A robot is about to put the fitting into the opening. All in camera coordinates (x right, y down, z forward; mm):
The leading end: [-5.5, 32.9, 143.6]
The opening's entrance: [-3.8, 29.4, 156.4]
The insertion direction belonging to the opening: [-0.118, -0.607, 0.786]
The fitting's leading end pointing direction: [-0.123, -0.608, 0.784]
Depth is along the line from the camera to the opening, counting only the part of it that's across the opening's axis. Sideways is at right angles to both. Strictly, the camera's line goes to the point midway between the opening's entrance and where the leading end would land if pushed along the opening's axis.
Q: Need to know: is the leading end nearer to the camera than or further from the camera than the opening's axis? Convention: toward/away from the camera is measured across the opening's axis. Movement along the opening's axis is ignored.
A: Nearer

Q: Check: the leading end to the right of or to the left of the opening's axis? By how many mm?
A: 3 mm left

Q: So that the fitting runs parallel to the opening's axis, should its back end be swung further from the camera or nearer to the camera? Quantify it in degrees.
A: 0 degrees

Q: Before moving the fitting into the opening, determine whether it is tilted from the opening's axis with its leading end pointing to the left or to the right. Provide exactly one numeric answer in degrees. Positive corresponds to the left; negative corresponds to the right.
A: 0
